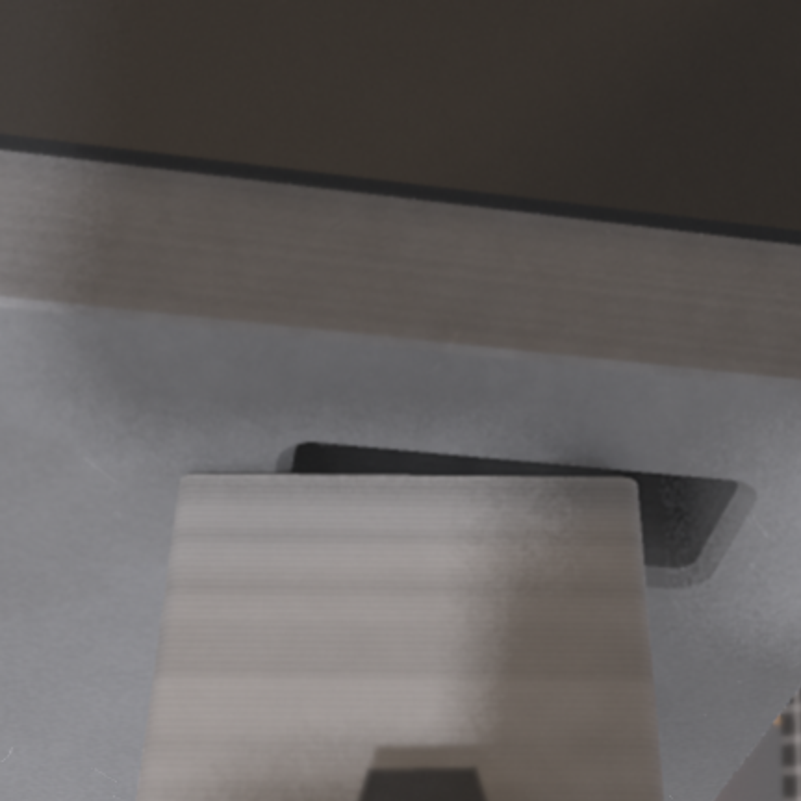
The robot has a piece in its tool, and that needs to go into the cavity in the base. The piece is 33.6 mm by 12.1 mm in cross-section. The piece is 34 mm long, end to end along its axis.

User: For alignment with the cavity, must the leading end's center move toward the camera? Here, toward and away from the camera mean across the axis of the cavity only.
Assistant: No
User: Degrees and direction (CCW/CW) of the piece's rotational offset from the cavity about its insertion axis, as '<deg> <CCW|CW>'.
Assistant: 10 CCW
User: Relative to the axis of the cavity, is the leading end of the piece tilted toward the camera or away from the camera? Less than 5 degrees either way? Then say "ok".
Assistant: ok
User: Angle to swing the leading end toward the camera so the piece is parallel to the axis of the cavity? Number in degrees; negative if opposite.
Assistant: -3
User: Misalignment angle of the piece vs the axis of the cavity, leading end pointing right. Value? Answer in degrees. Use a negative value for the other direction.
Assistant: 2
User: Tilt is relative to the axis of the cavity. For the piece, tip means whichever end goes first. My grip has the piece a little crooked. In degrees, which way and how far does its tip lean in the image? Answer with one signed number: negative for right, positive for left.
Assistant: -2°
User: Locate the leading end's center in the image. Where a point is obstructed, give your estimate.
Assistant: (409, 520)
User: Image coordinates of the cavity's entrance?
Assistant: (508, 520)
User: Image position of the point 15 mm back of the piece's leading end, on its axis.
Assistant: (405, 699)
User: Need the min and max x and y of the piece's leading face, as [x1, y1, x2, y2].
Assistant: [177, 473, 638, 563]
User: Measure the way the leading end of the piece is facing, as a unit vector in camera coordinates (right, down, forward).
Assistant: [0.01, -0.82, 0.57]
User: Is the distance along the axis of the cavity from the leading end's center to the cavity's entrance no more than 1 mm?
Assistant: Yes
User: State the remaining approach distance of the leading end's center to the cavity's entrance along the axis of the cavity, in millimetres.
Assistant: 1.0 mm
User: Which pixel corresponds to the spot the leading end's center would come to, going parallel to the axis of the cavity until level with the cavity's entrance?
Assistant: (409, 510)
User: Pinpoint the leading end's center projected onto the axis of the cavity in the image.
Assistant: (508, 530)
